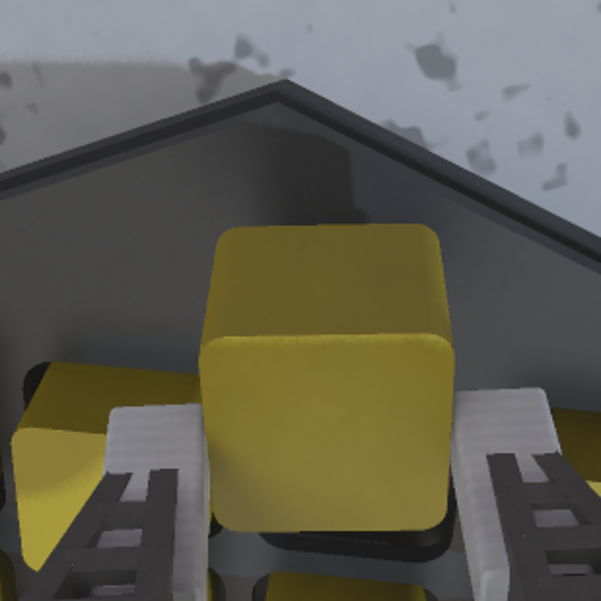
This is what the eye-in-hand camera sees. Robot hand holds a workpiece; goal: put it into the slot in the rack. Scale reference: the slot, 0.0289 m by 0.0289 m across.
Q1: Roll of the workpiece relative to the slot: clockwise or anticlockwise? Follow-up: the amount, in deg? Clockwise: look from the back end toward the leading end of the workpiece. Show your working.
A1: Across its leading end, its midline runs from (222, 323) to (436, 320)
Matched to the slot, that would run from (221, 316) to (436, 327)
So it's rolled about 5° anticlockwise
=> 5° anticlockwise

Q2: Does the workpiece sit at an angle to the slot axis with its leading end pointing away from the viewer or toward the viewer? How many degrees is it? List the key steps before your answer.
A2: If it were straight, the workpiece would be seen about 28° from end-on
It's seen about 32° from end-on
Its back end leans 32 - 28 = 4° away from the viewer, so its leading end points toward the viewer
=> 4° toward

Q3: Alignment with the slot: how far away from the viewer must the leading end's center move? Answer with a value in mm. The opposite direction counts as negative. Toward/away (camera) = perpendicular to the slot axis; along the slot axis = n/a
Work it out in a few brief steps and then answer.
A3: Leading end at (329, 322), slot at (357, 477)
Gap along the axis ≈ 17.6 mm
Pushed straight in, it lands at (340, 255)
Its miss has a component of 217.0 px toward the viewer
Scale that way ≈ 6.47 px/mm
Offset = 217.0 / 6.47 = 33.5 mm
=> 33.5
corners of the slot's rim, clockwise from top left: (259, 380), (473, 400), (448, 566), (253, 546)
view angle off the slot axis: 35°
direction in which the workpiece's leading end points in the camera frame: [0.03, -0.62, 0.78]
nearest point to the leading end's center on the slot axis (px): (349, 555)
